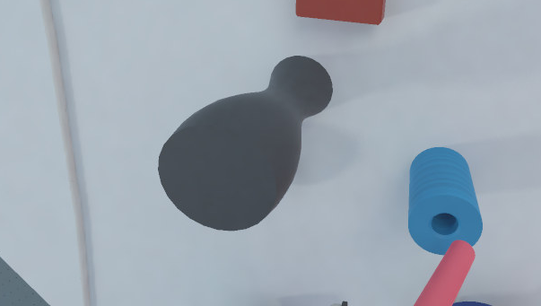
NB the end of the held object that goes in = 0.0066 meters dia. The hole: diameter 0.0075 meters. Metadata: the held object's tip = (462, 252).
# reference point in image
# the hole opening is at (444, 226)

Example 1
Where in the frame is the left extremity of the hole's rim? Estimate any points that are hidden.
(431, 227)
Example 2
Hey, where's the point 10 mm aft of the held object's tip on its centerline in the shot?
(449, 275)
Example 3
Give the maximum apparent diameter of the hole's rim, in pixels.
27
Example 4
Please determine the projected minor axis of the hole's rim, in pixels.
22
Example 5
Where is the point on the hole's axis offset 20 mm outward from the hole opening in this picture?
(451, 286)
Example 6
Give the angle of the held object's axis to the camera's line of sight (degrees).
38
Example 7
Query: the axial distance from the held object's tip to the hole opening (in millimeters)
8.1
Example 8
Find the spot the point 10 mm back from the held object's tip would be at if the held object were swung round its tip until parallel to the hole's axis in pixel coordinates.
(467, 284)
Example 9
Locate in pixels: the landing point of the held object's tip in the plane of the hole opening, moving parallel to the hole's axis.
(459, 230)
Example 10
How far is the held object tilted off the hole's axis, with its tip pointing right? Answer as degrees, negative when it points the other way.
23
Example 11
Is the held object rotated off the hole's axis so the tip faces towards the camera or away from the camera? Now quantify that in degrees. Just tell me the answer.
11 degrees away
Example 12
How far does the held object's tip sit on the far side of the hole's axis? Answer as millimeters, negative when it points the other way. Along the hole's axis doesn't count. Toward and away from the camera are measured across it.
1.7
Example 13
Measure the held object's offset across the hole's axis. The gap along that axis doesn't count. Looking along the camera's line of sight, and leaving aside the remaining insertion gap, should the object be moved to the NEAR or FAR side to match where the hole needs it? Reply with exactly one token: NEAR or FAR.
NEAR
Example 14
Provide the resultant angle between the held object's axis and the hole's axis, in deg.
25
